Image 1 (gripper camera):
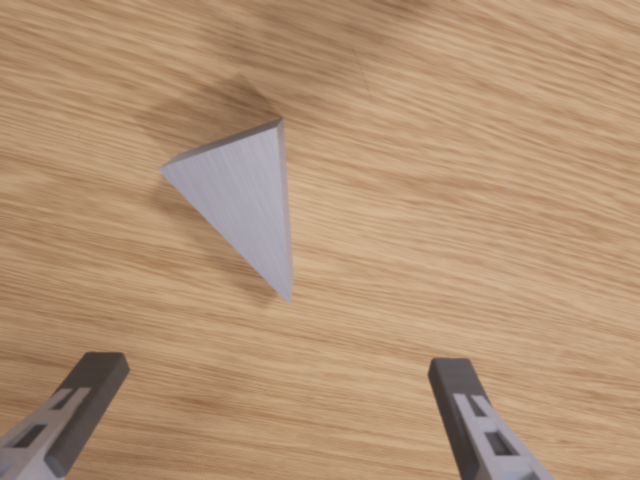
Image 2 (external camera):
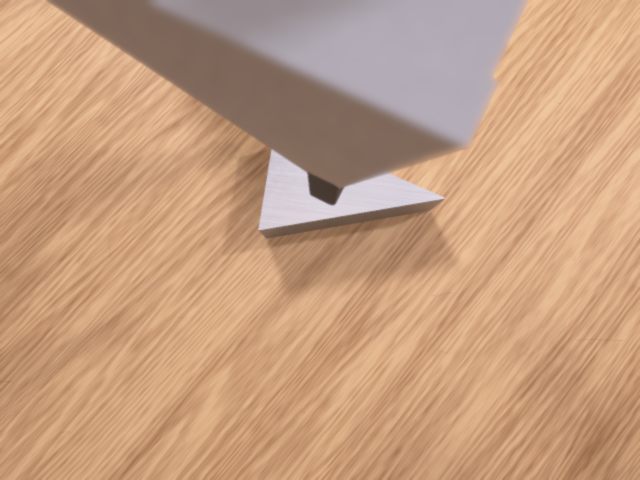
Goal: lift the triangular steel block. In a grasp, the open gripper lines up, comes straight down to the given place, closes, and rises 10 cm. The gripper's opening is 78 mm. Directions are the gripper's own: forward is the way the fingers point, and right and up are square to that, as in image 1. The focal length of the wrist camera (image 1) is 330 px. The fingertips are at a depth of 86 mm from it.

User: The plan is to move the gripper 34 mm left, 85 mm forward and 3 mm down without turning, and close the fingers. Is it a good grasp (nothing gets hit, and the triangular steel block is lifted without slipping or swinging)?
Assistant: Yes
